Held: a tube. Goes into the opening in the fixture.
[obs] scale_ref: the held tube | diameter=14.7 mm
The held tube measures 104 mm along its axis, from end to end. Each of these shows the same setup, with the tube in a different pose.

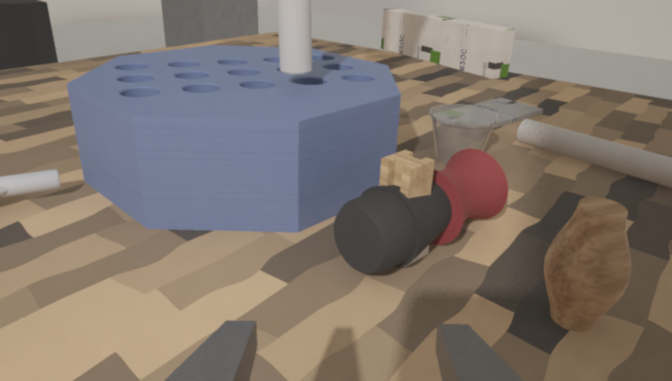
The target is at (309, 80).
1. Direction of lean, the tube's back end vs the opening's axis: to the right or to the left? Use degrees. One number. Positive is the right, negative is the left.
-1.6

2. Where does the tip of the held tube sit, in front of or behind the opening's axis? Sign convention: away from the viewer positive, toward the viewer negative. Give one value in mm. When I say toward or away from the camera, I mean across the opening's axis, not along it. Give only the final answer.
-12.2

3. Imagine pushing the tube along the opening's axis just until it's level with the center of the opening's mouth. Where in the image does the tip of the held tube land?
(296, 86)

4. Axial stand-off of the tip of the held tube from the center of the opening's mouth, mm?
6.9 mm

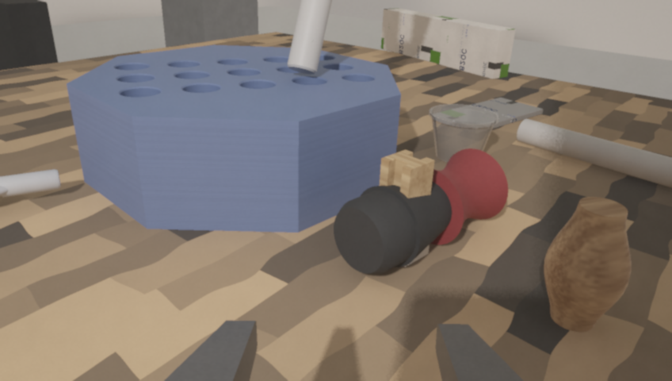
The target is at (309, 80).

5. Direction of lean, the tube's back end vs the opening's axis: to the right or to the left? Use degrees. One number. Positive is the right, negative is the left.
11.8

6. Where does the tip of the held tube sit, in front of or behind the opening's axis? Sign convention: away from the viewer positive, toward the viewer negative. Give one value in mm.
4.2

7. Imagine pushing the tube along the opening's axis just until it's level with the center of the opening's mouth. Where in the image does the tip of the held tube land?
(301, 78)

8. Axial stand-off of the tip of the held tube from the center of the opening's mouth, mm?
3.9 mm

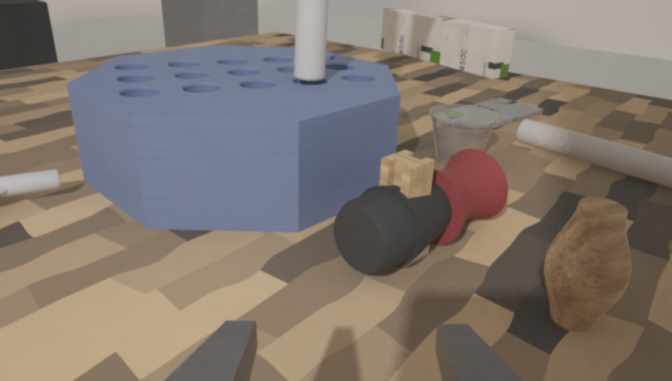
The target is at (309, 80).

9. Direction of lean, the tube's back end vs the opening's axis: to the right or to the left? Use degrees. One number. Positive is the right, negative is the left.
1.5

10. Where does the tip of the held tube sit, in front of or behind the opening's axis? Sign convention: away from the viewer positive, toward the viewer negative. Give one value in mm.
-3.2

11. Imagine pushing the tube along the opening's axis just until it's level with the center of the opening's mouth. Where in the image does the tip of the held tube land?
(309, 82)

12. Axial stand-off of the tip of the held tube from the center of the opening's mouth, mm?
2.0 mm

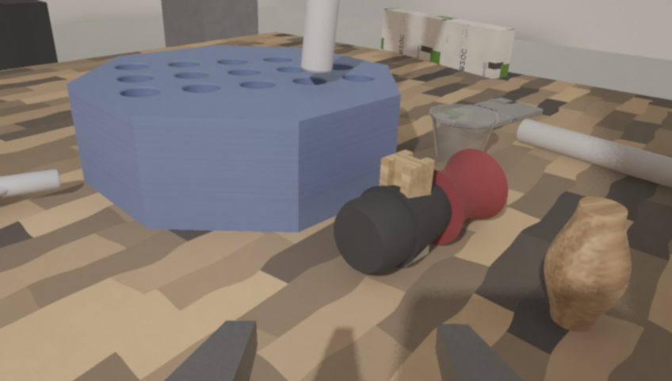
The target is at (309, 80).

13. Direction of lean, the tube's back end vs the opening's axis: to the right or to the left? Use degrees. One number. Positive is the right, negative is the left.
4.7

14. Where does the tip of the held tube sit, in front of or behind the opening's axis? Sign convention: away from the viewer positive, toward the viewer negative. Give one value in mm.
-6.7

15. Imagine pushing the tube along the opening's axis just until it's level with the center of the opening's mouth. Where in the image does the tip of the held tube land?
(316, 84)

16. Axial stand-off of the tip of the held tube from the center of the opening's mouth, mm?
6.7 mm

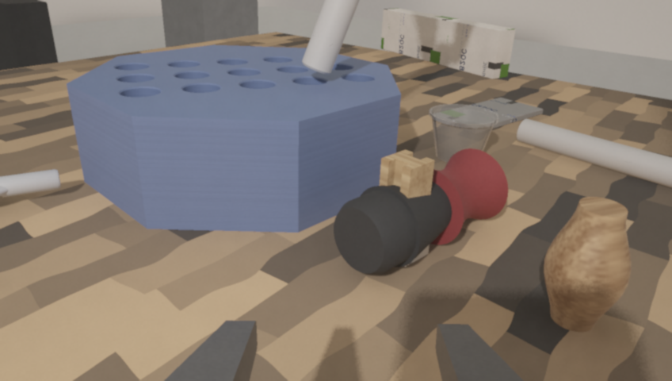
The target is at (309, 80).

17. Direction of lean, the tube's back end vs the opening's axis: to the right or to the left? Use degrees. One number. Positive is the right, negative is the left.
20.4

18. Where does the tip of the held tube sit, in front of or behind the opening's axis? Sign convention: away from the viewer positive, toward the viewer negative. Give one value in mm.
-3.7

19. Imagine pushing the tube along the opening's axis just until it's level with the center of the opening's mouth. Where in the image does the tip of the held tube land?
(315, 82)

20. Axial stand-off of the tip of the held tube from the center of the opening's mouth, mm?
6.7 mm
